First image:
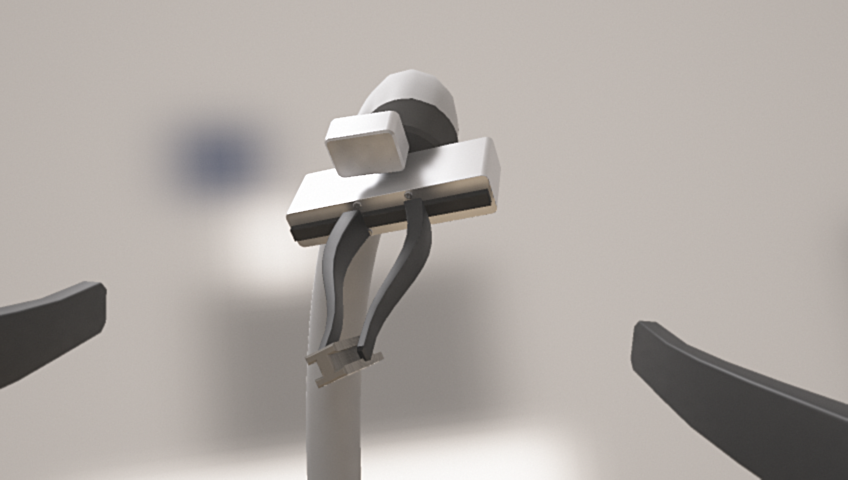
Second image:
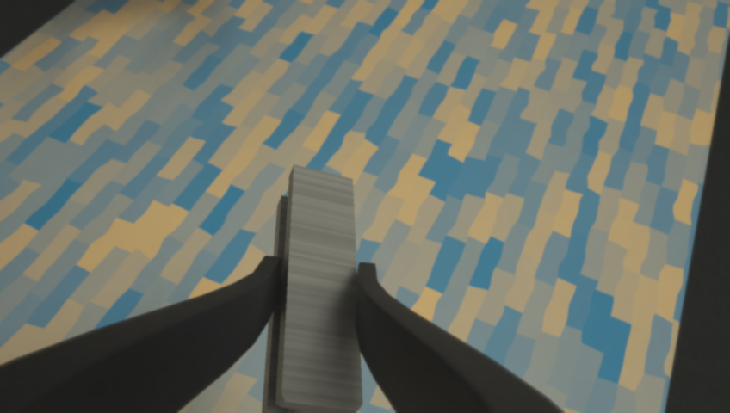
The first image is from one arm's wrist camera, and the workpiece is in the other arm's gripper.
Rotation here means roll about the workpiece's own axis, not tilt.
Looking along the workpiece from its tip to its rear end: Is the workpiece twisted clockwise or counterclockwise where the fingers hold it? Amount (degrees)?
Counterclockwise, 17°
